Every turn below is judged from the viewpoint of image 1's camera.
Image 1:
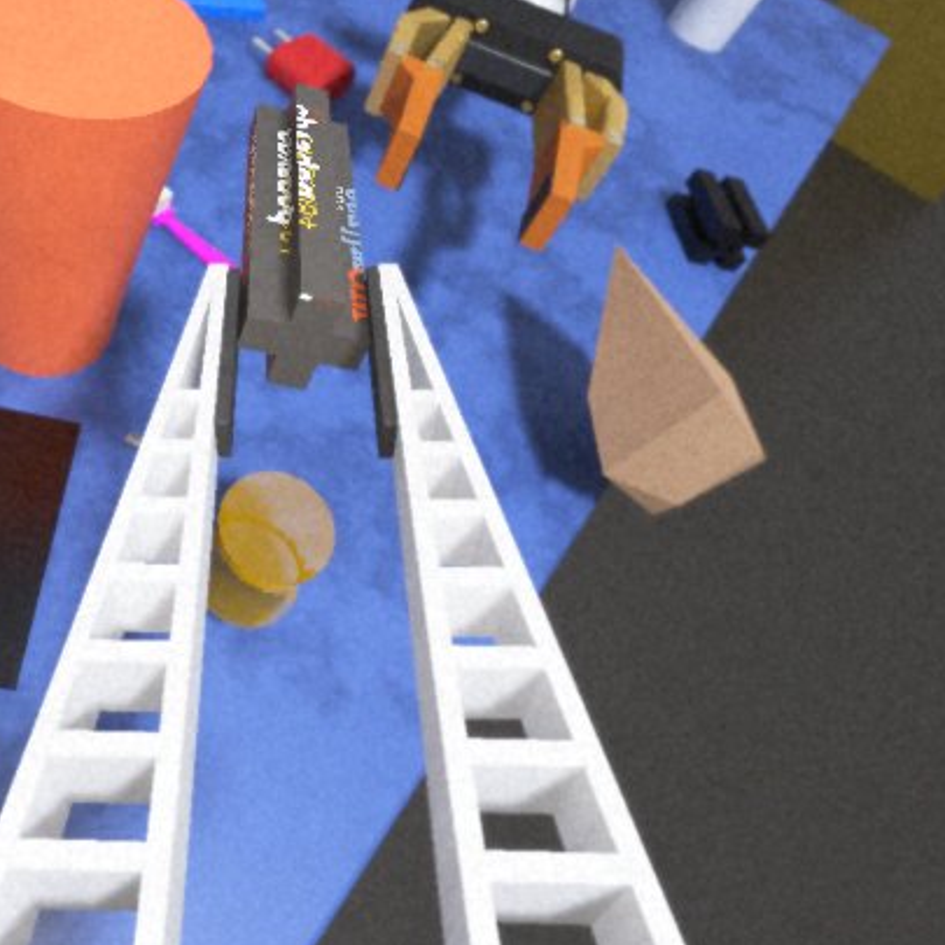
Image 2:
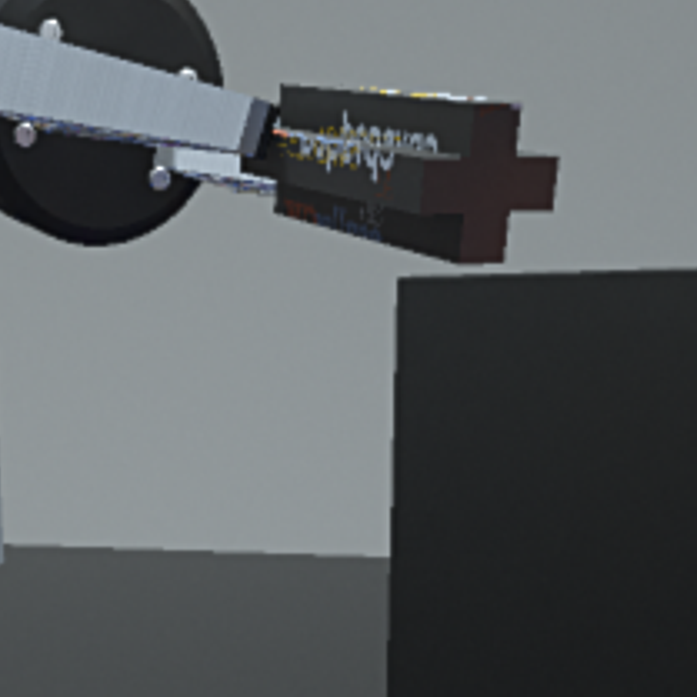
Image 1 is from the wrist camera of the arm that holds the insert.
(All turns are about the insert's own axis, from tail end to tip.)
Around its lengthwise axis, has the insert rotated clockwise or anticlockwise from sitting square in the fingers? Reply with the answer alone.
Clockwise
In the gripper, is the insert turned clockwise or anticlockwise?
Clockwise
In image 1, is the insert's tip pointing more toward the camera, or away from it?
Away
